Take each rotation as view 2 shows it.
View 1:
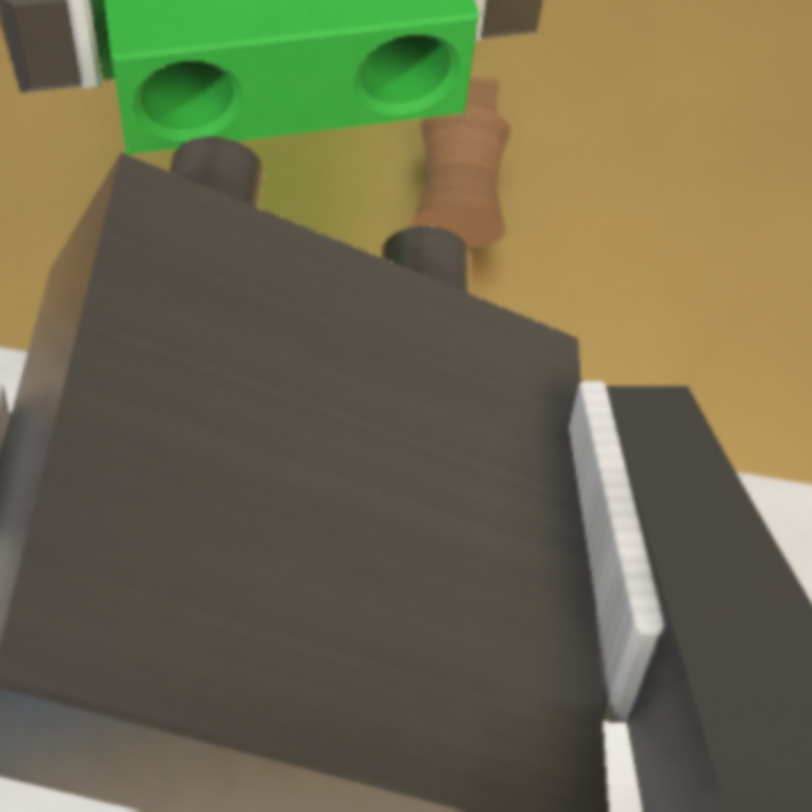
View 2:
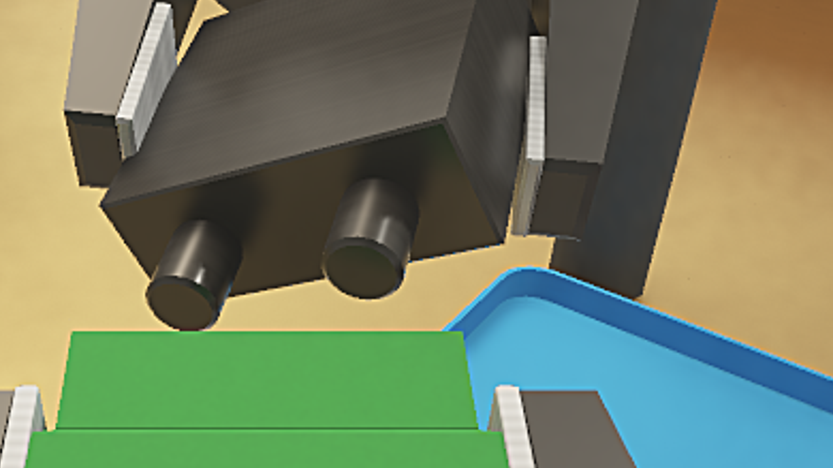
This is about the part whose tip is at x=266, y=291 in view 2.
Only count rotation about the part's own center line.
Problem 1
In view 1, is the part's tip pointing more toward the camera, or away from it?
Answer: away
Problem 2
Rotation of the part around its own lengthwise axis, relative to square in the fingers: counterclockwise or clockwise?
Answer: counterclockwise
